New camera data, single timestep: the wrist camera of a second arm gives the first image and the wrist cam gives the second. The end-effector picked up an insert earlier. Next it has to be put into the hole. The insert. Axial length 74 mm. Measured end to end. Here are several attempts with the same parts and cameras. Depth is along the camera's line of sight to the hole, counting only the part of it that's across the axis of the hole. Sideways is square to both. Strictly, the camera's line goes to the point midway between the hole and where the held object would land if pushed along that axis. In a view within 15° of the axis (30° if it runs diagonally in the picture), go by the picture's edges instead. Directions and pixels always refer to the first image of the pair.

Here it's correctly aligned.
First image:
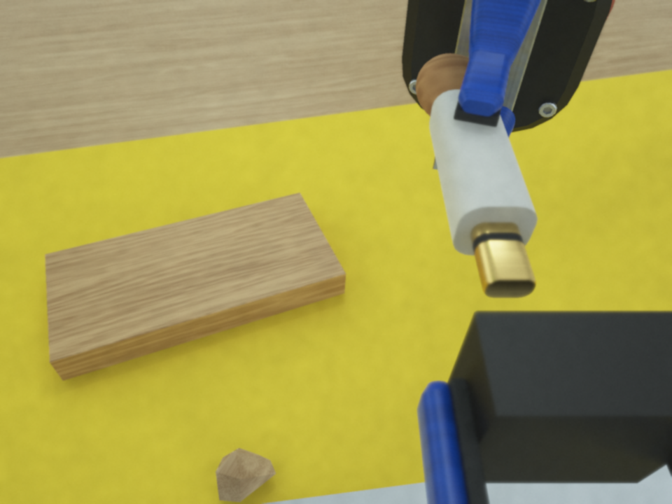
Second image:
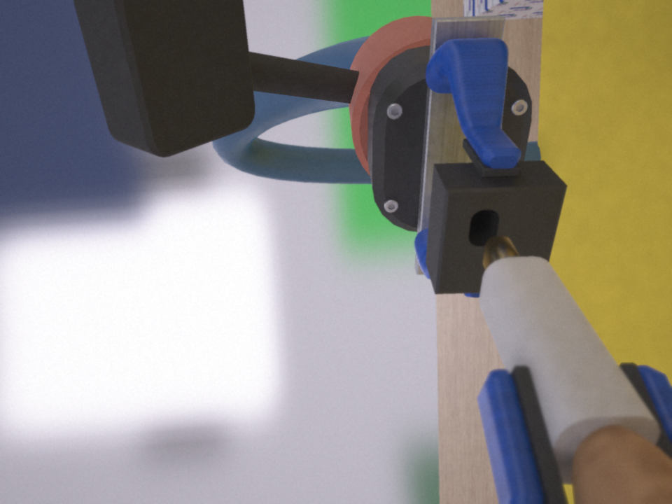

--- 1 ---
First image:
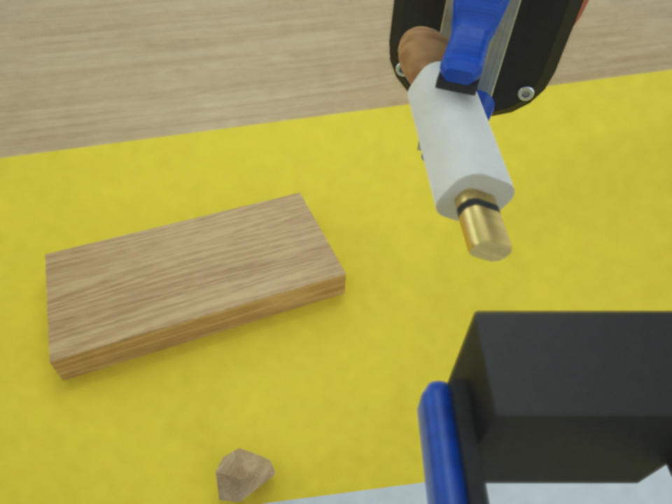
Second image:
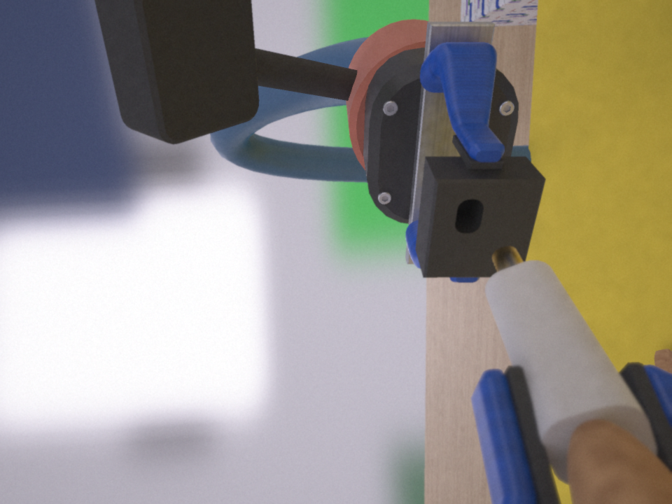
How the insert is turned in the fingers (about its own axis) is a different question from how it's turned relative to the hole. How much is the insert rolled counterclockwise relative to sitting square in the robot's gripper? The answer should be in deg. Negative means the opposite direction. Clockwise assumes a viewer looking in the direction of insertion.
25.1

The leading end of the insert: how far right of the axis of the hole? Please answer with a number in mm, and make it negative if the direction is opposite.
-1

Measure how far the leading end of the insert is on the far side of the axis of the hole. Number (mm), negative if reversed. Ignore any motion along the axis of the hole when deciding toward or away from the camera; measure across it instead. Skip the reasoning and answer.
3

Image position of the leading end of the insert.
[490, 251]

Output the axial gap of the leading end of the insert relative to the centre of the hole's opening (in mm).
22

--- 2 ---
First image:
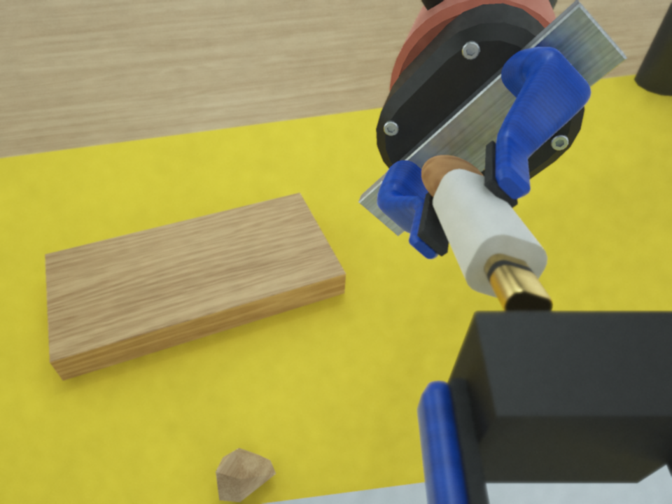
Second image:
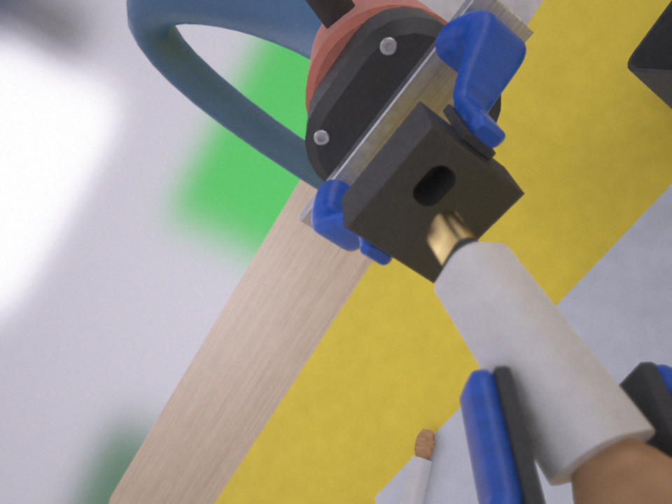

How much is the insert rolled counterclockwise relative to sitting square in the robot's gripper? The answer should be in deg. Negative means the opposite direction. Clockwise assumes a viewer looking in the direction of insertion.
-20.9

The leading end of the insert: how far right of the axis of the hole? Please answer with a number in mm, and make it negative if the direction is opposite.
2

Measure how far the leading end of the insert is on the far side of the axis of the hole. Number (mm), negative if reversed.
4

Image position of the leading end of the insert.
[528, 306]

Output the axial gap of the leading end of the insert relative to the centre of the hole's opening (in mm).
9
